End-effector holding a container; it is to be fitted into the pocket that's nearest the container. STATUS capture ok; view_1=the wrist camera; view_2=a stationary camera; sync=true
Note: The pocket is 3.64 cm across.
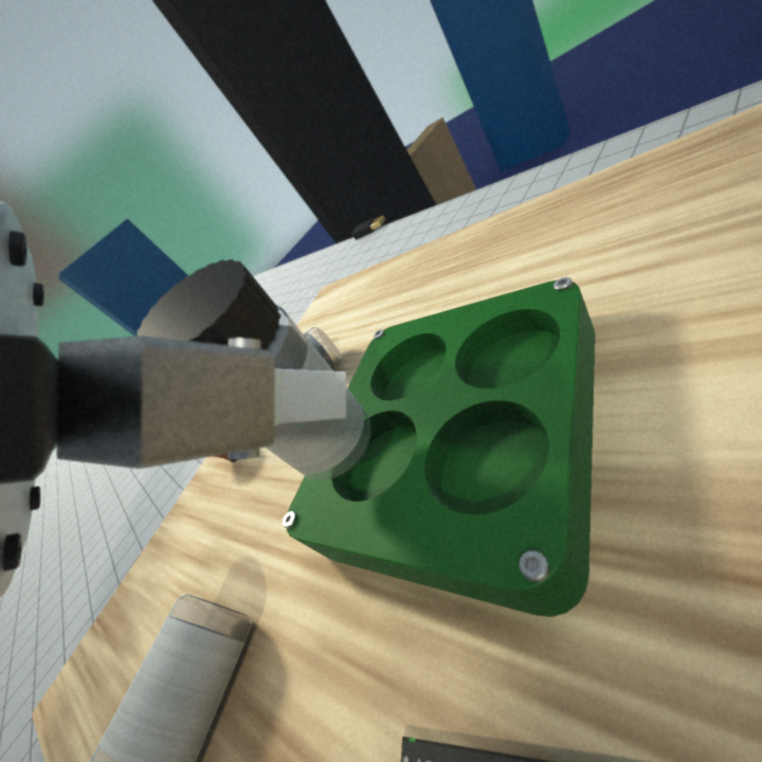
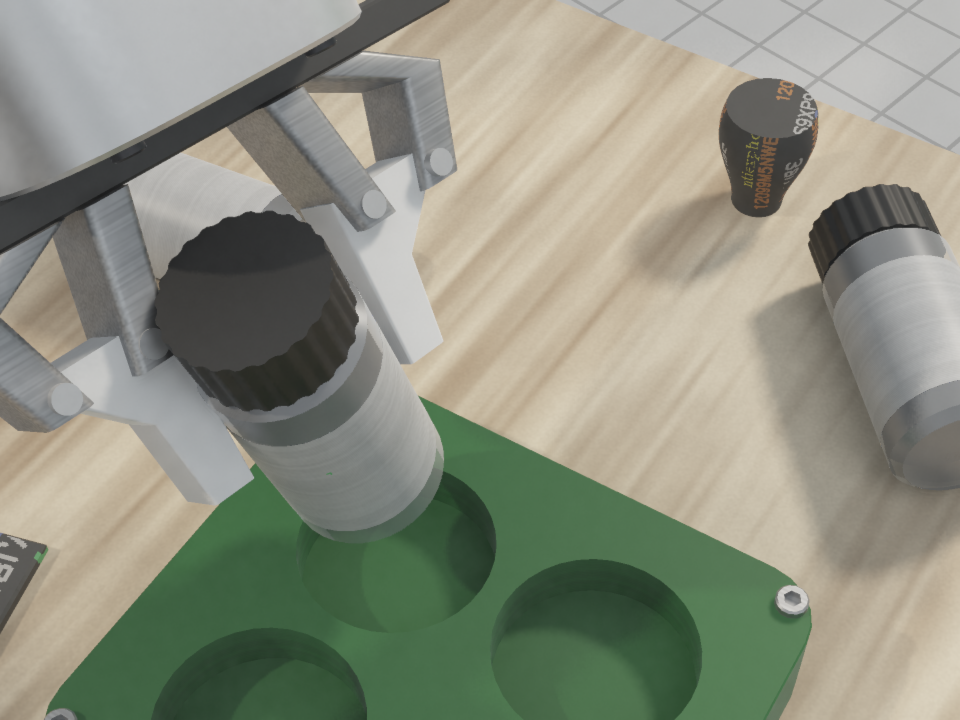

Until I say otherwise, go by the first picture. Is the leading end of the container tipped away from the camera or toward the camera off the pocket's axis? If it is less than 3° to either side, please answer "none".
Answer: away

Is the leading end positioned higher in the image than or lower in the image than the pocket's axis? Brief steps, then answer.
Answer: Leading end at (333, 441), pocket at (372, 452)
Gap along the axis ≈ 16.3 mm
Pushed straight in, it lands at (363, 466)
Its miss has a component of 16.2 px down in the image
Scale that way ≈ 2.91 px/mm
Offset = 16.2 / 2.91 = 5.6 mm
=> lower
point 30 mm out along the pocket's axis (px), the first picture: (316, 401)
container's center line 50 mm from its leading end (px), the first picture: (229, 340)
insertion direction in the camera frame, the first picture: [0.56, 0.63, 0.54]
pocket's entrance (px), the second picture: (396, 544)
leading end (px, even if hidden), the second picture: (369, 473)
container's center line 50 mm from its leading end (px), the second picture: (271, 330)
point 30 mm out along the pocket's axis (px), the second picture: (384, 445)
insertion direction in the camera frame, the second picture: [0.02, 0.64, 0.77]
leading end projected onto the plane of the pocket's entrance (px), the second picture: (376, 525)

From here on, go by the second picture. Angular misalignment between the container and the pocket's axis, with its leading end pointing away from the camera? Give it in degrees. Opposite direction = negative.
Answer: 8

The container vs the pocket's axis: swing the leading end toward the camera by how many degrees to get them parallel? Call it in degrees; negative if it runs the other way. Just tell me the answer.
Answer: 8
